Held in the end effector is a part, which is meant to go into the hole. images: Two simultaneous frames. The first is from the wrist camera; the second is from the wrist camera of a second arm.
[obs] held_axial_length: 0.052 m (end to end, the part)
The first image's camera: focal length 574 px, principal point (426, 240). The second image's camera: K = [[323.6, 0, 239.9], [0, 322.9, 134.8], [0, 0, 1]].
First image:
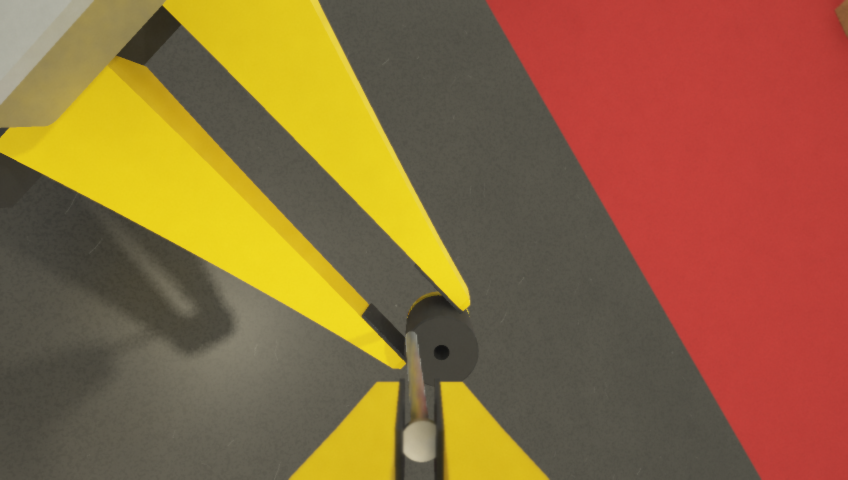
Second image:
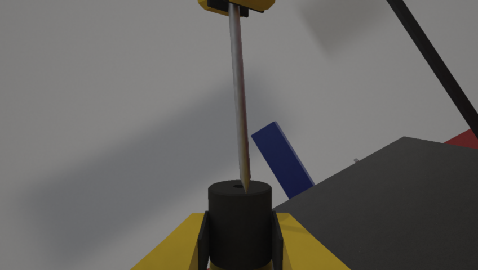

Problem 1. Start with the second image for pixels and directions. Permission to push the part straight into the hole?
Not yet. Swing the part's back end 3° right, pivoting on its leading end. Move the part 0.16 cm left and 0.81 cm away from the camera. Then guide it straight in.
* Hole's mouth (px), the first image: (441, 352)
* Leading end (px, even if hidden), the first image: (410, 332)
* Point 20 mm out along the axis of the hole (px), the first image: (445, 389)
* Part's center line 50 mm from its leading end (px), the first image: (421, 436)
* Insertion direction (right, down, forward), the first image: [-0.01, -0.15, 0.99]
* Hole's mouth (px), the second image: (239, 186)
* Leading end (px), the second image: (246, 193)
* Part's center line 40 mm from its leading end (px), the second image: (234, 20)
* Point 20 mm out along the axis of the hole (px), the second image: (238, 109)
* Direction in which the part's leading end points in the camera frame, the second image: [0.07, 1.00, 0.07]
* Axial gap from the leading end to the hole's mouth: 0.02 cm
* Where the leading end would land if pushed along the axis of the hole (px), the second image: (246, 194)
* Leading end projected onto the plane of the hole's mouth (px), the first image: (410, 331)
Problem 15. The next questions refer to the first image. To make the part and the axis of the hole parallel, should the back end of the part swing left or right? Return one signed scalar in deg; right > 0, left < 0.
-3
